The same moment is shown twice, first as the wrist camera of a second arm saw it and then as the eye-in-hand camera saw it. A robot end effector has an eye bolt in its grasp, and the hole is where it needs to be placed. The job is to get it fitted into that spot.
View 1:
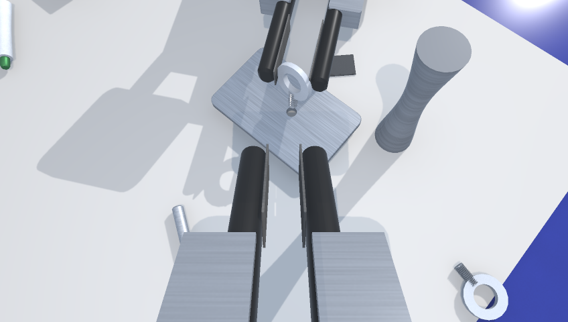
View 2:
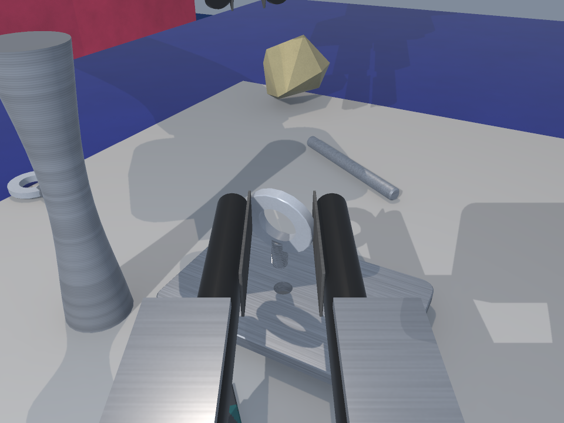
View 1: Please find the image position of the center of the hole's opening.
[291, 111]
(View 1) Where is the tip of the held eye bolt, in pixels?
[292, 104]
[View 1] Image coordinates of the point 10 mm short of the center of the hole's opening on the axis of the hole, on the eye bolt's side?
[291, 105]
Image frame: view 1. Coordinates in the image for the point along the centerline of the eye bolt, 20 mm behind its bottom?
[293, 83]
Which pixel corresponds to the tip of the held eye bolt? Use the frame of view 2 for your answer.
[279, 262]
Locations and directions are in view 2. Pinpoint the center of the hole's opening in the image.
[283, 288]
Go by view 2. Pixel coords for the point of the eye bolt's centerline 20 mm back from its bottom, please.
[279, 224]
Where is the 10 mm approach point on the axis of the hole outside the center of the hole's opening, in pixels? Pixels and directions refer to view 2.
[283, 267]
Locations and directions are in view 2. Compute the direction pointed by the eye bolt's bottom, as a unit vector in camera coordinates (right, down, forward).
[0.00, 0.70, 0.71]
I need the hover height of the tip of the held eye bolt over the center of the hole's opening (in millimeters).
11.6 mm
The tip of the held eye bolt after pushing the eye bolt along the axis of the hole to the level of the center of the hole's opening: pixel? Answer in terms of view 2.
[280, 287]
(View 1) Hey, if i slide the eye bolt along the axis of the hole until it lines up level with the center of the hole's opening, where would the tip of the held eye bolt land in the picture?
[293, 112]
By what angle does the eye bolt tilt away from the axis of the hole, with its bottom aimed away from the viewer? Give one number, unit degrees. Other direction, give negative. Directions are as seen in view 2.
12.7
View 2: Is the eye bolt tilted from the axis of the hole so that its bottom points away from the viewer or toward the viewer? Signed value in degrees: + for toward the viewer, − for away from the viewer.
-12.7
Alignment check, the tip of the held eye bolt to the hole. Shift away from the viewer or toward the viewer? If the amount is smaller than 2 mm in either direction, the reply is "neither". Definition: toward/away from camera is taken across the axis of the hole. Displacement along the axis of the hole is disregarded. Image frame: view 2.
neither
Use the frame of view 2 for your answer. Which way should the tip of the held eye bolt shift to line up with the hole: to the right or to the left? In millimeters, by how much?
Right, 1.1 mm
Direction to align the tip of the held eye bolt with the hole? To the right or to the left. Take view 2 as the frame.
Right
